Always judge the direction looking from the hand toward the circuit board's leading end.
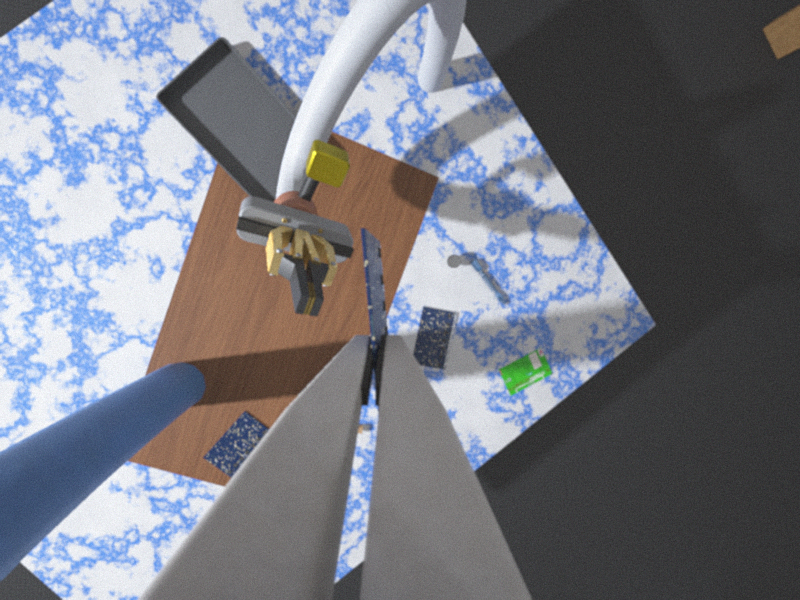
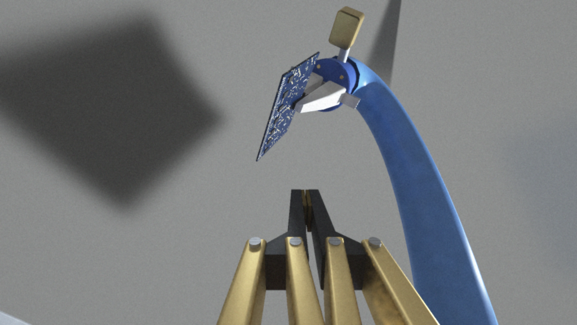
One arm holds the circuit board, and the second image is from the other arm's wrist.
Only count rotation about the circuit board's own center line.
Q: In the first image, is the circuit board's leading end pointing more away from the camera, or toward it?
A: Away
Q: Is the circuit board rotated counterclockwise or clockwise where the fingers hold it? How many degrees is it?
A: 4.8 deg counterclockwise
